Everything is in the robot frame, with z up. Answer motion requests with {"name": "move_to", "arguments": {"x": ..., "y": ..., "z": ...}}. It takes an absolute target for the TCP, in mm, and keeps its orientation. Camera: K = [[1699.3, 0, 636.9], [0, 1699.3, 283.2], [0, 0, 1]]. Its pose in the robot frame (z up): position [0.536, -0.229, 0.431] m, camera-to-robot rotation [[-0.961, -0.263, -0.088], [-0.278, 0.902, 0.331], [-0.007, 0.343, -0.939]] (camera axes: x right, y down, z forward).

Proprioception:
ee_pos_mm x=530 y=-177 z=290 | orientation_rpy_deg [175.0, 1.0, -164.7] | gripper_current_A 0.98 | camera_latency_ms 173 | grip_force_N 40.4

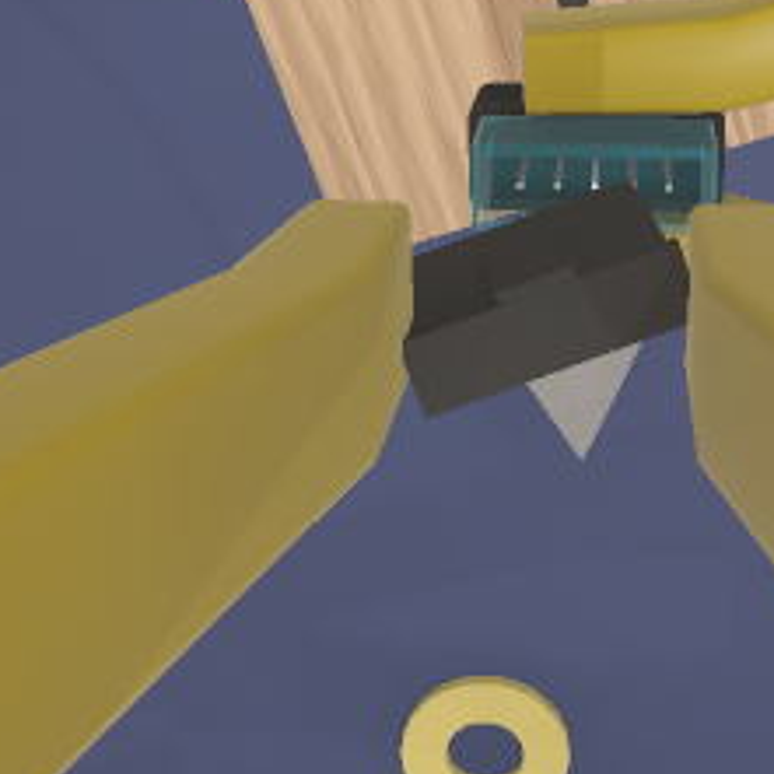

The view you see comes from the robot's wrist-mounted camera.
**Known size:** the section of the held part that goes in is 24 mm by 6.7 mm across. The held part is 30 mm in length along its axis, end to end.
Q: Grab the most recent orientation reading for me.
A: [175.0, 1.0, -164.7]
